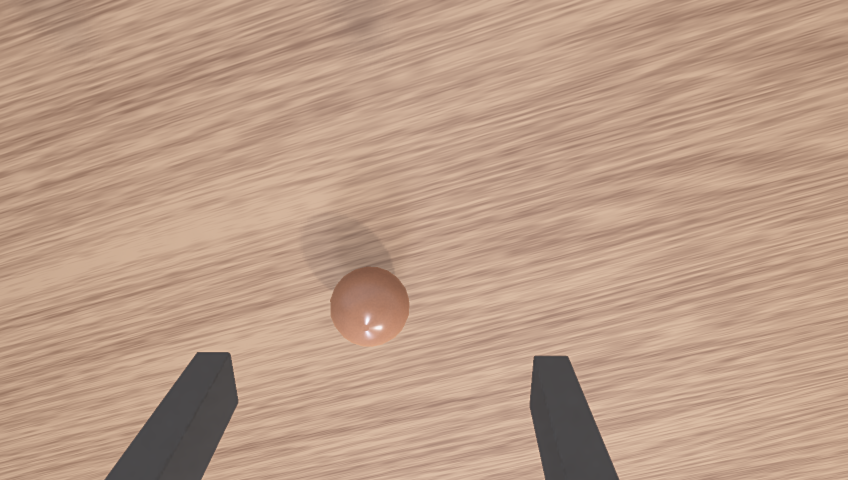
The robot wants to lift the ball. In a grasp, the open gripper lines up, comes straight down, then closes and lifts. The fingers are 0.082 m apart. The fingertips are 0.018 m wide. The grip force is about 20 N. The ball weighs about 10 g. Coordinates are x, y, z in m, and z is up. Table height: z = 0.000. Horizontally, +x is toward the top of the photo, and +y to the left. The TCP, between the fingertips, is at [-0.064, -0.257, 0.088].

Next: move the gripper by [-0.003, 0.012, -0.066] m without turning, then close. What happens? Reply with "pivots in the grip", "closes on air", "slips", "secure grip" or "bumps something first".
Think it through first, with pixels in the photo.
Open fingertips: [261, 276] and [474, 277]
Their height above the table: 0.022 m
Way in: clear.
The fingers overlap it by 0.008 m from their tips.
They meet a corner or a slope.
That's too steep for friction to hold.
Answer: slips

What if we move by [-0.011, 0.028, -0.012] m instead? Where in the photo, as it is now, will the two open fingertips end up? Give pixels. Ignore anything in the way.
[161, 381] and [429, 384]

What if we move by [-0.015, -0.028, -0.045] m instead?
[358, 335] and [589, 338]

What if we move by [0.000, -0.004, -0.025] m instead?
[273, 330] and [533, 332]

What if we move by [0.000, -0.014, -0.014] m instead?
[295, 350] and [571, 353]

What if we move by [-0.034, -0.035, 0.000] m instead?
[367, 472] and [642, 476]

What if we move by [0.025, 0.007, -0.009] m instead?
[206, 284] and [506, 286]

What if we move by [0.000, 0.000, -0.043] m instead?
[274, 301] and [513, 303]
